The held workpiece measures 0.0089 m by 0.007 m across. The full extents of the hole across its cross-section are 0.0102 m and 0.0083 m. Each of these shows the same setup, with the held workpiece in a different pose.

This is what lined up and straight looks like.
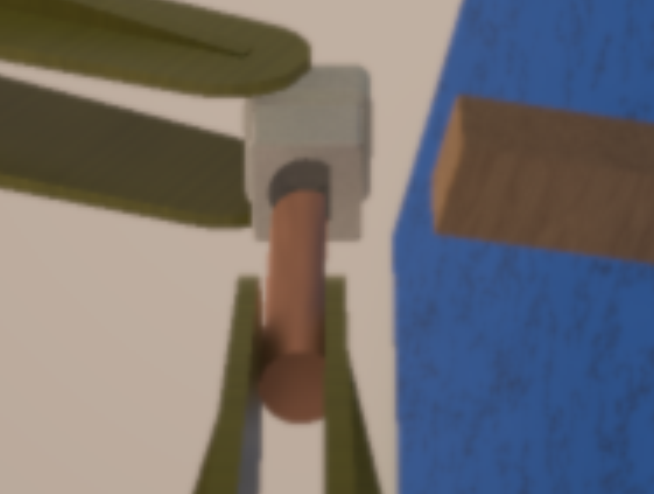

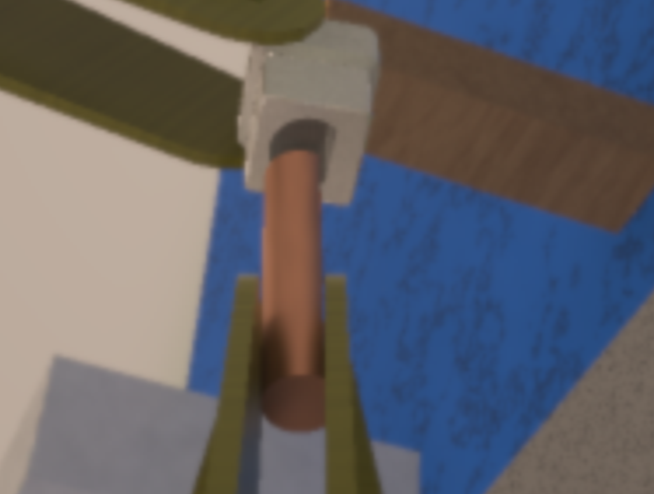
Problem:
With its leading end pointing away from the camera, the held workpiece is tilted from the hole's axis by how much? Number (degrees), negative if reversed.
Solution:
-10
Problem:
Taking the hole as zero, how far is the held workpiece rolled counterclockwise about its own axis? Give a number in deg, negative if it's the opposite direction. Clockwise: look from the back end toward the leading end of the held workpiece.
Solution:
13
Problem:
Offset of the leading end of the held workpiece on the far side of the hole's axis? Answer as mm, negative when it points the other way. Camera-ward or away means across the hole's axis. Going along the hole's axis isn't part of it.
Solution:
-2
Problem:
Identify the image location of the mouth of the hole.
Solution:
(307, 152)
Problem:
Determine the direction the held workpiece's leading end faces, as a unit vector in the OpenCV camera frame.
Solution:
[-0.07, -0.54, 0.84]
